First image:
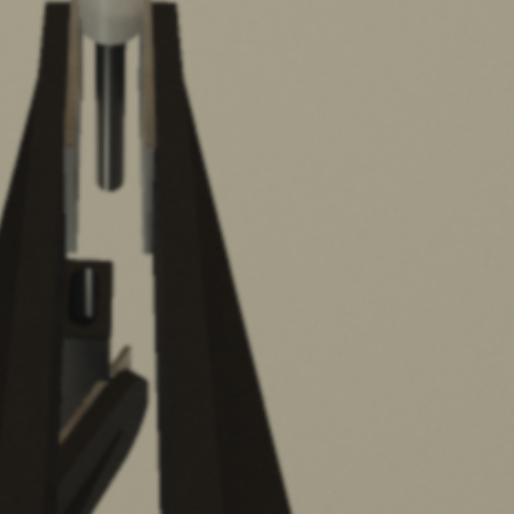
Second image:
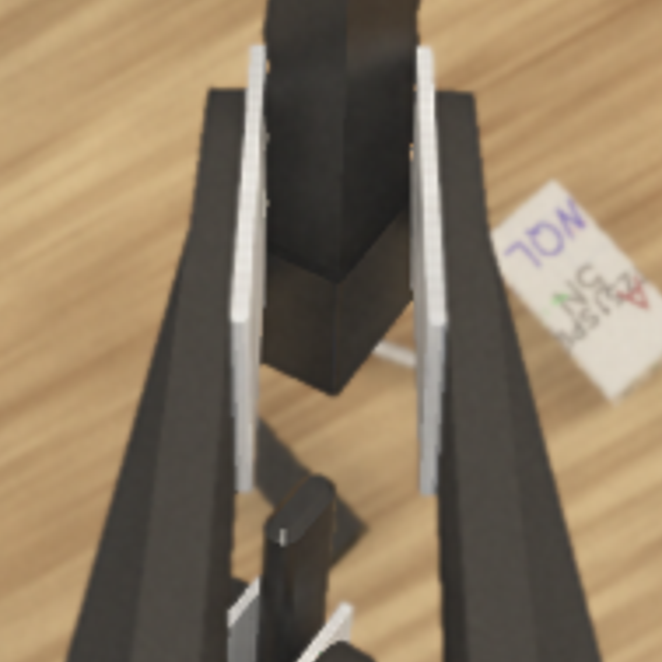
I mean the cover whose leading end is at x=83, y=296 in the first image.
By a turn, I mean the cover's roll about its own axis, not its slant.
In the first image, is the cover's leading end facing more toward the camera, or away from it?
Toward

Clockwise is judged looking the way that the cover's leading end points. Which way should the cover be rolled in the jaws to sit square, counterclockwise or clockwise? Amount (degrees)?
30° counterclockwise

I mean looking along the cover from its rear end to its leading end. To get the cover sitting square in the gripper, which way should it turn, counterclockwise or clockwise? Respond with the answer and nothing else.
Counterclockwise

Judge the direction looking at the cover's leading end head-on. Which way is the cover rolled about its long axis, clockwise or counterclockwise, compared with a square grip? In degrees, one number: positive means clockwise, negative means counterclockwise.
-30

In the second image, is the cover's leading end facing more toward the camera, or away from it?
Away

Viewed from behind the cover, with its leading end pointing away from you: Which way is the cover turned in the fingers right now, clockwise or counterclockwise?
Clockwise
